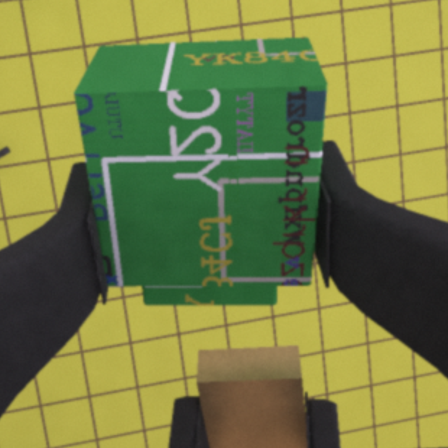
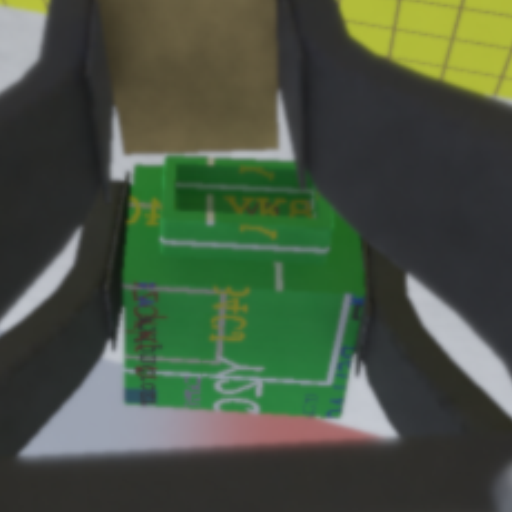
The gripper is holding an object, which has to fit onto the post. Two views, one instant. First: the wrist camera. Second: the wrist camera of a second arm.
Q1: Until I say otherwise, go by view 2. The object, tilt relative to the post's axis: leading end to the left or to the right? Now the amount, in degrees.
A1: 5.3 degrees right

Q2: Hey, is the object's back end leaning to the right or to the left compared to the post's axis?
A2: left

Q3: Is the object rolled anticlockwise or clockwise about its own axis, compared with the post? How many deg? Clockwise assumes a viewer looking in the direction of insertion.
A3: 1.2 degrees anticlockwise

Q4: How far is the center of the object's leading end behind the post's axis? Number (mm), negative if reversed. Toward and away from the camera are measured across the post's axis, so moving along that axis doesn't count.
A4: 4.1

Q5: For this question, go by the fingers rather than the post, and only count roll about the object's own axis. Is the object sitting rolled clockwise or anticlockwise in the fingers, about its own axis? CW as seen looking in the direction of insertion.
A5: clockwise

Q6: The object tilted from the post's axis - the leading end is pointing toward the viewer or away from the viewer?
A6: toward

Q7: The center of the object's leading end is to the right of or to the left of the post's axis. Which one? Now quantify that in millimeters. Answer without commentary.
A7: 5.7 mm right

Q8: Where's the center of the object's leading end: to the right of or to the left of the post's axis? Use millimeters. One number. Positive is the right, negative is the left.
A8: 5.7
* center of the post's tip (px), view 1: (248, 363)
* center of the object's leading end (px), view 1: (210, 284)
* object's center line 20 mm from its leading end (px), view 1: (206, 196)
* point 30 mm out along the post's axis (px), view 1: (230, 244)
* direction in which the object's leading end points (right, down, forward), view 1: [0.07, 0.88, 0.46]
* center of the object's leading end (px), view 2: (245, 189)
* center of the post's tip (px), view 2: (200, 130)
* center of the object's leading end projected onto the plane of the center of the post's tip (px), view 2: (240, 106)
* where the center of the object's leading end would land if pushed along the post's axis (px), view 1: (221, 348)

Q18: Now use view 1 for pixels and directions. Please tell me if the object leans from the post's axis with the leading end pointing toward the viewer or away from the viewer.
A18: toward

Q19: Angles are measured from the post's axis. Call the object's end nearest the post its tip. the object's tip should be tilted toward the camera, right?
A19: no
